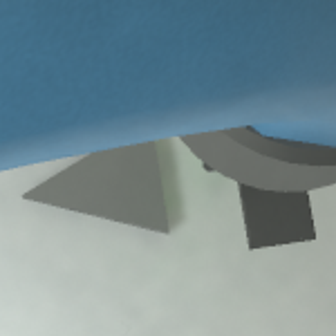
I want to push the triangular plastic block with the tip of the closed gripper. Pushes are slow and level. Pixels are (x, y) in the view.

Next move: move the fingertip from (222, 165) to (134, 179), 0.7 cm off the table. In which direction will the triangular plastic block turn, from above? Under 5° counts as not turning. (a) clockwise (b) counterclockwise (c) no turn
c
